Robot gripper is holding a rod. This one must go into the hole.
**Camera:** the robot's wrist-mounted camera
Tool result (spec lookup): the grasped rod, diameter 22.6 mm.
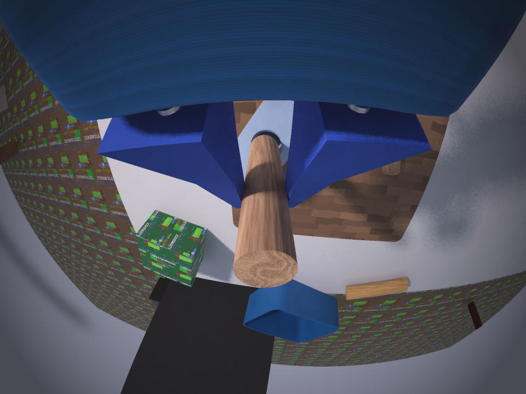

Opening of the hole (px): [267, 145]
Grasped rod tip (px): [264, 148]
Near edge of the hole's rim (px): [271, 133]
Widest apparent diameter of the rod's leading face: 28 px
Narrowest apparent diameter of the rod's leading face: 26 px
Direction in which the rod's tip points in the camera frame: [0.00, -0.56, 0.83]
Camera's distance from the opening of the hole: 17.4 cm
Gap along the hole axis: 5.6 mm
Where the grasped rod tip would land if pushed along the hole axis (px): [265, 145]
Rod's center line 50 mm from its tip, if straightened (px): [252, 178]
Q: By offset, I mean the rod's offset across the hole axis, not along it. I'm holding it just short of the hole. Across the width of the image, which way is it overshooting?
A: To the left.
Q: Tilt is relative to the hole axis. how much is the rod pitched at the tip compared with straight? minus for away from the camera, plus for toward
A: -3°
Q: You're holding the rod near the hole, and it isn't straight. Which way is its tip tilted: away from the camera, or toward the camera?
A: away
